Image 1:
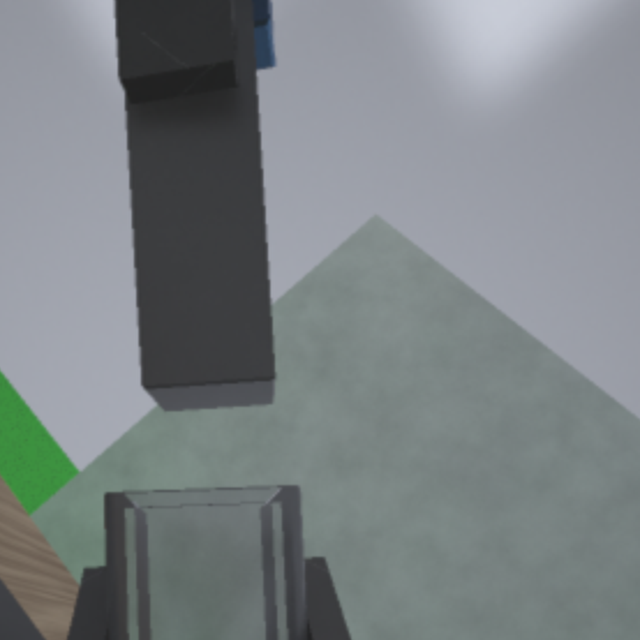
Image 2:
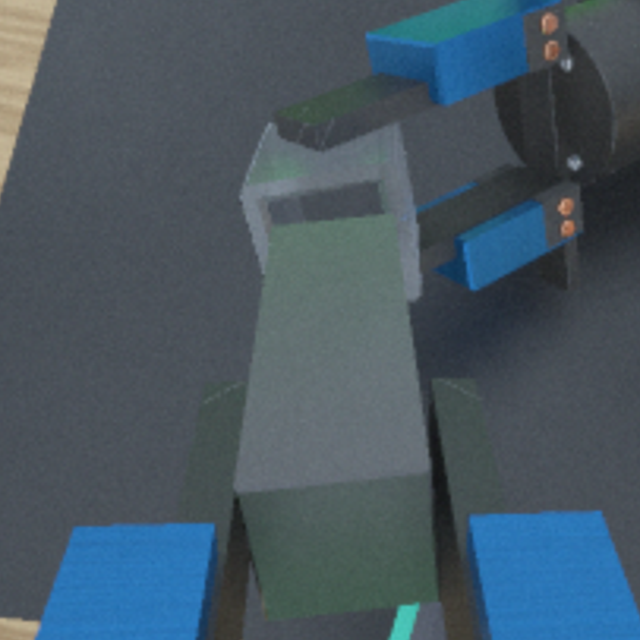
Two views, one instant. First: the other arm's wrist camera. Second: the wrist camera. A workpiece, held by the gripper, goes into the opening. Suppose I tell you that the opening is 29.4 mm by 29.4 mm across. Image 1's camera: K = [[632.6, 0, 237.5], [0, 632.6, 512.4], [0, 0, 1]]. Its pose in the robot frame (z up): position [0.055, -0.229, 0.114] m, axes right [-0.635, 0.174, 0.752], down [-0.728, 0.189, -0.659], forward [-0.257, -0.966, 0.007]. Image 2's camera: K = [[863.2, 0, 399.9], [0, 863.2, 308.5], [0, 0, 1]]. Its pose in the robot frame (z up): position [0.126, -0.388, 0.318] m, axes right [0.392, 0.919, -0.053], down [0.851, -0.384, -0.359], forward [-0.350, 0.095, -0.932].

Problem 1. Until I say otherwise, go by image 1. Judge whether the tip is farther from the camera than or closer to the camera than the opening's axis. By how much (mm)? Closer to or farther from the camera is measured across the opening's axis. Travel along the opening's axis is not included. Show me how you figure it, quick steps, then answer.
Image 1: tip at [213, 397], opening at [203, 498]
Image 2: tip at [340, 272], opening at [333, 245]
Let g be the gap along the axis, d the offset away from image 1's camera, and s the offset to the right in image 1
s ≈ 3.5 mm
In image 1 it looks 23.4 mm out along the axis: 1.0 g - 0.1 d = 23.4
In image 2 it looks 2.4 mm across the axis (right is positive): -0.95 d - 0.32 s = 2.4
Solving: g = 23.0 mm, d = -3.7 mm
Answer: Closer, 3.7 mm
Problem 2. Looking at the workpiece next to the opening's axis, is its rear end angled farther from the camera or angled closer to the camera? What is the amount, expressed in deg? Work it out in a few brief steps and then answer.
Tip at [213, 397]
50 mm back along its center line: [201, 186]
If it were straight, that would be at [205, 192]
The difference has a component of 6.5 px closer to the camera
At about 2.45 px/mm, that's 6.5 / 2.45 = 2.7 mm
Its rear end leans asin(2.7 / 50) = 3° that way, so its tip points farther from the camera
Answer: Closer, 3°
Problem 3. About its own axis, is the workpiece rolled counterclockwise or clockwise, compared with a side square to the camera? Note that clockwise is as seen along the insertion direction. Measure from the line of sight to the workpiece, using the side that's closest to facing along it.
Clockwise
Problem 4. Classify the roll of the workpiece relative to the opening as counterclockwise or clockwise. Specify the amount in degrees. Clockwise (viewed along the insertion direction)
Clockwise, 5°
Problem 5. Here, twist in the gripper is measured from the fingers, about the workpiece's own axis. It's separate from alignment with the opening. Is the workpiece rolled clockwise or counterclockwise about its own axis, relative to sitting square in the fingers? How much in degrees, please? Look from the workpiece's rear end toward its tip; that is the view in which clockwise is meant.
Counterclockwise, 6°
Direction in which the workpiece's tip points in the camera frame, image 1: [0.06, 1.00, -0.02]
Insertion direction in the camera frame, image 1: [0.04, 1.00, -0.07]
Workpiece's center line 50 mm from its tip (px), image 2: [341, 397]
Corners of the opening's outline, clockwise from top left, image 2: [265, 204], [377, 185], [397, 284], [293, 301]
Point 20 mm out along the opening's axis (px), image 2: [329, 281]
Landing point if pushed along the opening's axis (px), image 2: [344, 231]
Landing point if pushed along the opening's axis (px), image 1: [218, 496]
